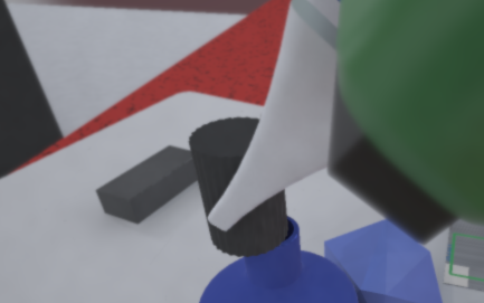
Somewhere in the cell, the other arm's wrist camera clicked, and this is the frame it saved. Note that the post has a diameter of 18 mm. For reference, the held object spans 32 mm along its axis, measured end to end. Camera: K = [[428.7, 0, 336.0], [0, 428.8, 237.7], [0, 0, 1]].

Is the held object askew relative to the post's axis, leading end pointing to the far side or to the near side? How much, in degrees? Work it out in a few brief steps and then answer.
If it were straight, the held object would be seen about 52° from end-on
It's seen about 52° from end-on
Its rear end leans 52 - 52 = 0°
Answer: 0°
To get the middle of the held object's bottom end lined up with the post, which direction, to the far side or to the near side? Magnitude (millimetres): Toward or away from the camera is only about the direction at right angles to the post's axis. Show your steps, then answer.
Leading end at (250, 231), post at (269, 229)
Gap along the axis ≈ 0.1 mm
Pushed straight on, it lands at (250, 232)
Its miss has a component of 0.0 px to the near side
Scale that way ≈ 2.01 px/mm
Offset = 0.0 / 2.01 = 0.0 mm
Answer: 0.0 mm
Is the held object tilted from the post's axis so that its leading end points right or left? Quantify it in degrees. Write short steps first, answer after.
Leading end at (250, 231)
30 mm back along its center line: (235, 140)
If it were straight, that would be at (235, 140)
The difference has a component of 0.0 px right
At about 3.95 px/mm, that's 0.0 / 3.95 = 0.0 mm
Its rear end leans asin(0.0 / 30) = 0° that way
Answer: 0°
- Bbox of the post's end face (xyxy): [239, 212, 299, 248]
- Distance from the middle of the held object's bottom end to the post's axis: 5.9 mm
